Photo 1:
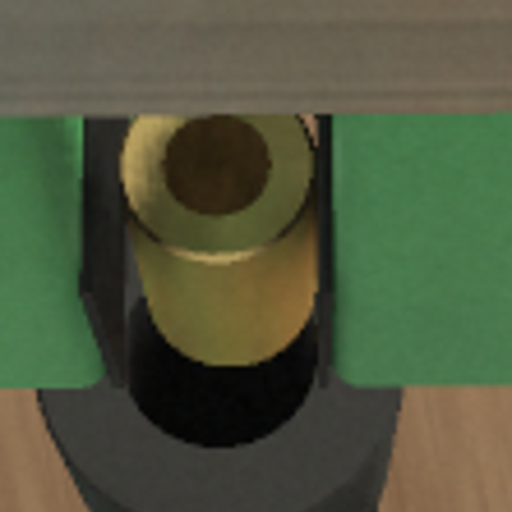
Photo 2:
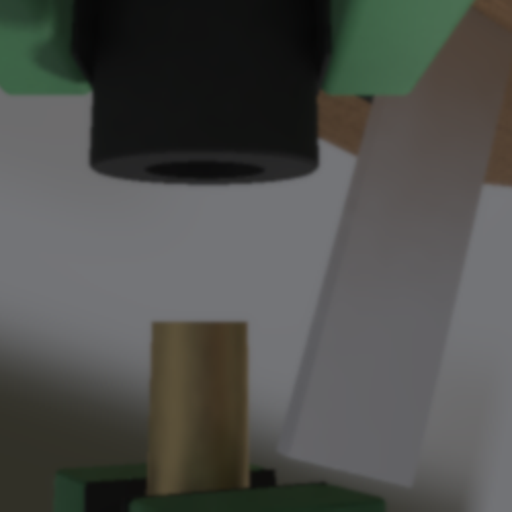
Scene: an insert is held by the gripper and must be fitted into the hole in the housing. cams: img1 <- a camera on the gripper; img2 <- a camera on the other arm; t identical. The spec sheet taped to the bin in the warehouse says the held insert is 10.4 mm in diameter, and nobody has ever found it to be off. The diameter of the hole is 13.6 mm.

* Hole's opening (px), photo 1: x=219, y=351
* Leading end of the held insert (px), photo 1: x=230, y=284
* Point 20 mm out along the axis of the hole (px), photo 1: x=207, y=270
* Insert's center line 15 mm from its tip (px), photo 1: x=222, y=212
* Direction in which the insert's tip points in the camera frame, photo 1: [0.03, 0.32, 0.95]
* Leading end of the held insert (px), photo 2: x=199, y=321
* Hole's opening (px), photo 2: x=204, y=170
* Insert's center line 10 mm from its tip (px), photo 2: x=198, y=421
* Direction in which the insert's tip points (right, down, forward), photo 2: [0.00, -0.95, 0.31]
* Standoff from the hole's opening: 16 mm
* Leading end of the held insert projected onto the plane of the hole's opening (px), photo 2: x=201, y=172
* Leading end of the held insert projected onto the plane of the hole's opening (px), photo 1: x=237, y=347

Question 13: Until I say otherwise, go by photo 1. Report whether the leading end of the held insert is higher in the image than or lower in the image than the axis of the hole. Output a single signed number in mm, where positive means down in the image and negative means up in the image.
0

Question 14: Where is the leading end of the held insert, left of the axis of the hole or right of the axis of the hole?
Right

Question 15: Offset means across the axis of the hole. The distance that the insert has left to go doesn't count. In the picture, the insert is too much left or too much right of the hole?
Too much right

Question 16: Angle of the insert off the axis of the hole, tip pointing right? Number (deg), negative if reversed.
0
